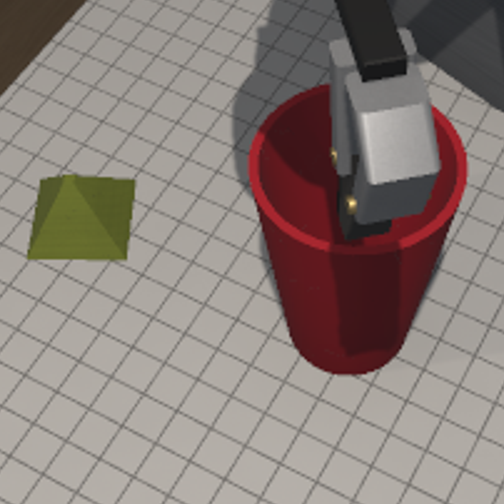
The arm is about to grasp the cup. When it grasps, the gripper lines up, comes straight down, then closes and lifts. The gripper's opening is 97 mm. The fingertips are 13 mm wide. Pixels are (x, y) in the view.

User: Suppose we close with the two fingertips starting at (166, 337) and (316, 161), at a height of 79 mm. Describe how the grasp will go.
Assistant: A finger hits the cup on the way in.
